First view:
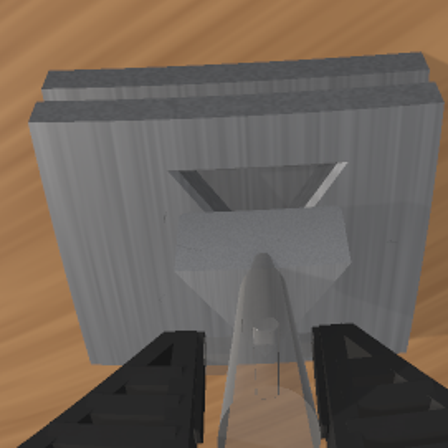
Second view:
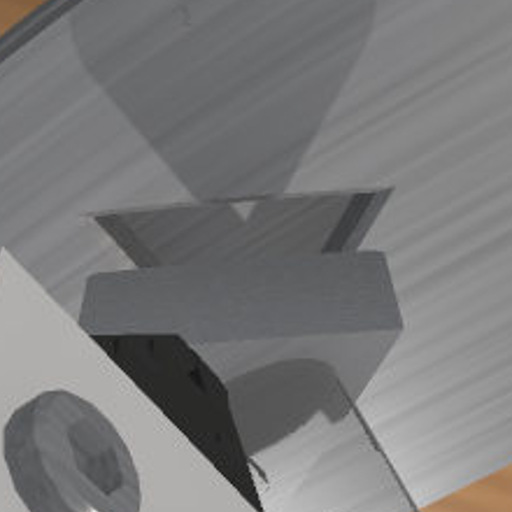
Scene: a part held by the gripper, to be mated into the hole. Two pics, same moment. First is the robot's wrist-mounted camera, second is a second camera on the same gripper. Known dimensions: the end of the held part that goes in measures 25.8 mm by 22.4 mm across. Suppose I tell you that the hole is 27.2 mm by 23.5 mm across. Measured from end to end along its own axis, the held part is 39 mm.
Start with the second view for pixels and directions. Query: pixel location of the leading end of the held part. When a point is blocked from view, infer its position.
(242, 327)

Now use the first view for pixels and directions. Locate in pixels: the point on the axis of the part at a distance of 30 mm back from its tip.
(267, 388)

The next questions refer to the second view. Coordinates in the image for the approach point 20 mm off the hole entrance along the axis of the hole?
(244, 399)

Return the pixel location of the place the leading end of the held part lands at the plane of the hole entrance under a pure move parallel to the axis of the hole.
(240, 277)

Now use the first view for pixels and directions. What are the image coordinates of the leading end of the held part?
(261, 241)

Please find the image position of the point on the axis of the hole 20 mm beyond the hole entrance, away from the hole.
(263, 289)

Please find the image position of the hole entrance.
(259, 205)

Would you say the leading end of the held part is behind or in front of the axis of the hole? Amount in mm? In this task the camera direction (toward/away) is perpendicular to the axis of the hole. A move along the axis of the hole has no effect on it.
0.0 mm

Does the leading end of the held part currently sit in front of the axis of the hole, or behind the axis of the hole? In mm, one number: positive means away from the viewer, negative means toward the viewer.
0.0

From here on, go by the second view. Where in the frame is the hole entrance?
(240, 277)

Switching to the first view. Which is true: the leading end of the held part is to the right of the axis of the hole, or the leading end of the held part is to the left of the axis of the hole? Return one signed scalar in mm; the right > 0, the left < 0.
0.0

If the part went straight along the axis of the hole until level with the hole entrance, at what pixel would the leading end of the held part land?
(259, 205)

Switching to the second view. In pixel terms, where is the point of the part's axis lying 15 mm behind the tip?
(245, 429)

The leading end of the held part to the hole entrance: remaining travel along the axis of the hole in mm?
9.0 mm

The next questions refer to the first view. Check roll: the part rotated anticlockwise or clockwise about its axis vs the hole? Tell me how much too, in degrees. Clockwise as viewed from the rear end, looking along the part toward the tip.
0.0°
